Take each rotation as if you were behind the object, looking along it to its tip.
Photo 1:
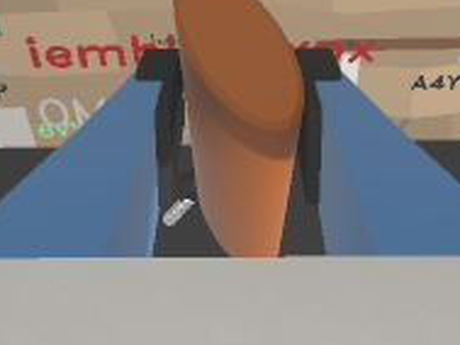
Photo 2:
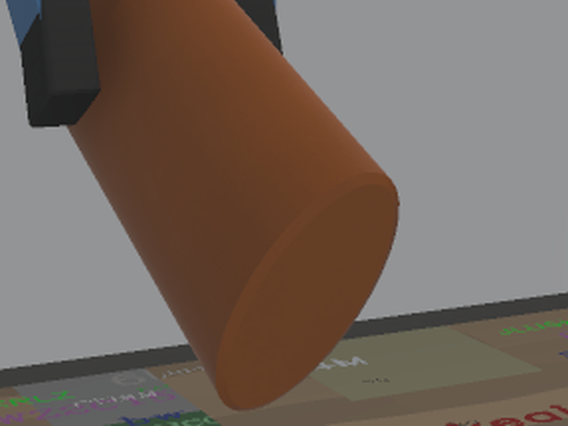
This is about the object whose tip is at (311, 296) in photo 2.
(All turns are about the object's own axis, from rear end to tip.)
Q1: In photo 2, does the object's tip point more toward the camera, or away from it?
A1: Toward

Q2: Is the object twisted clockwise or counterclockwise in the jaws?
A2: Counterclockwise
